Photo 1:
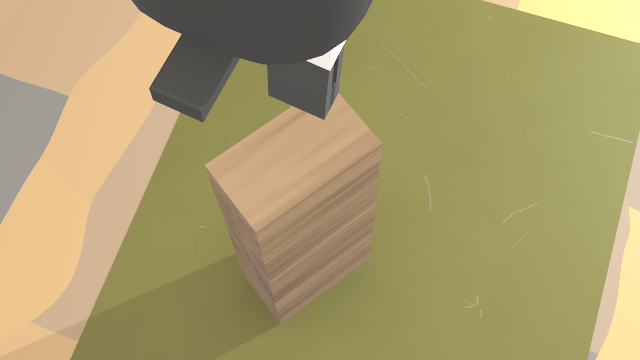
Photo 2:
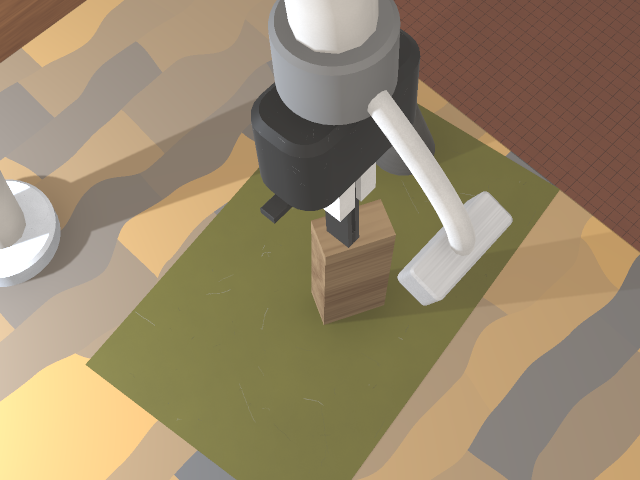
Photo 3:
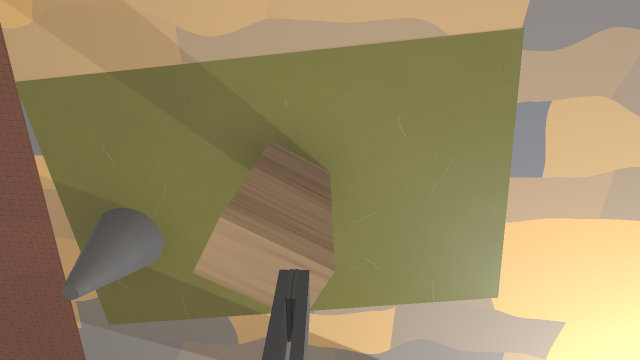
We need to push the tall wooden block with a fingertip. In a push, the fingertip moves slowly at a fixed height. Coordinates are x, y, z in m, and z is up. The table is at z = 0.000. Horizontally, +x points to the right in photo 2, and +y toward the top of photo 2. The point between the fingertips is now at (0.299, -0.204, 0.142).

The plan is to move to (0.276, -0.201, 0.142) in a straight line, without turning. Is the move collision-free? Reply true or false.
true
